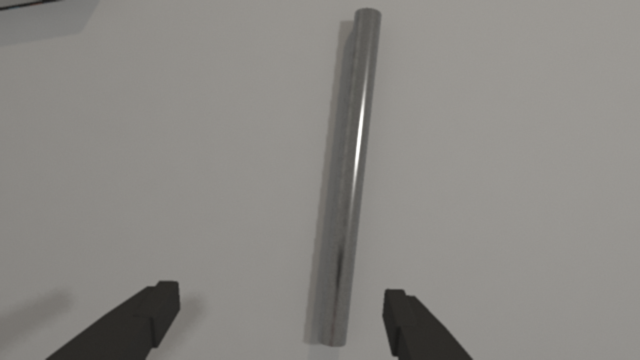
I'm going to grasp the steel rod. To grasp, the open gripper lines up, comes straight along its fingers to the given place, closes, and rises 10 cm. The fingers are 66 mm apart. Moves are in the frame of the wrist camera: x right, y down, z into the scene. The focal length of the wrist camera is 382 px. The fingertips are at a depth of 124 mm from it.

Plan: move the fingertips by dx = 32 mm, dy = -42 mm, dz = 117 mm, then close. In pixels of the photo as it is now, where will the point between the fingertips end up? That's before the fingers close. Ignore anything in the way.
(350, 174)

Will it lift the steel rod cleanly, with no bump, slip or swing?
Yes.
